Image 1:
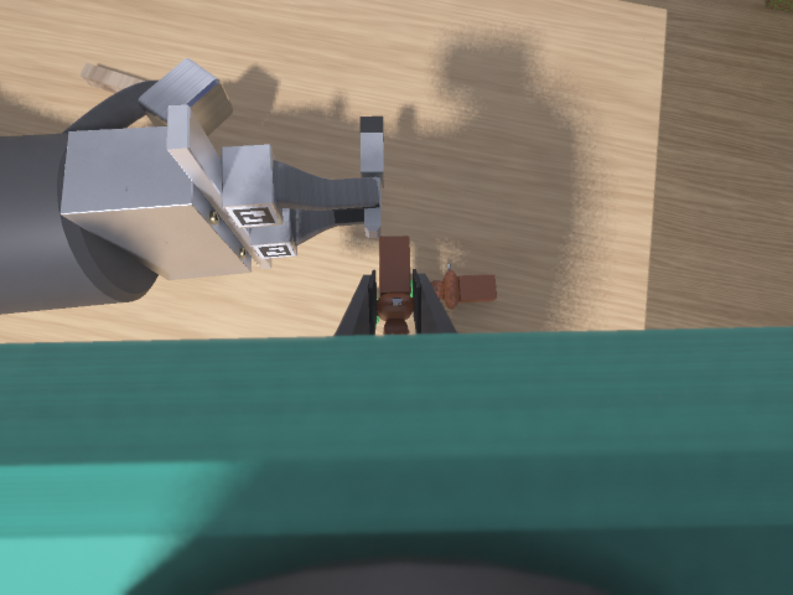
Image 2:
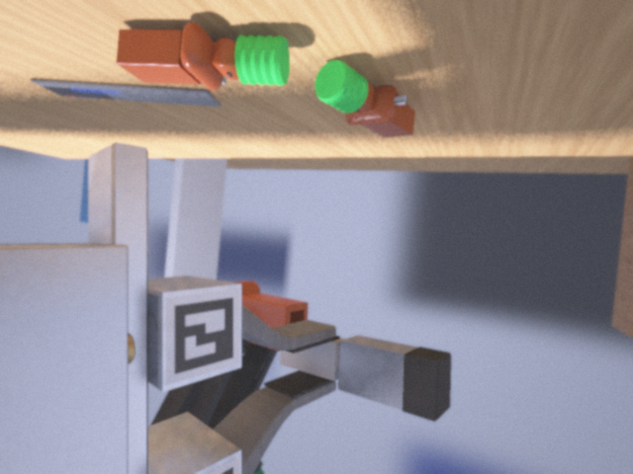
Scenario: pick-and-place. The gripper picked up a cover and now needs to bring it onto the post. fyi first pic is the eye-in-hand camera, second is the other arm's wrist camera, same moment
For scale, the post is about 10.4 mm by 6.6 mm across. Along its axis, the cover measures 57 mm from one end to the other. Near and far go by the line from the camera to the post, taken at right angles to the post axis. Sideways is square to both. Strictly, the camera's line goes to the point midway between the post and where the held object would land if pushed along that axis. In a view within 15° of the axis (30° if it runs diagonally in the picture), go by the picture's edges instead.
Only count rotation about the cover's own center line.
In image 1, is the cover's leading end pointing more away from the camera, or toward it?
away

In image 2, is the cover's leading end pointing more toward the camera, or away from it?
toward
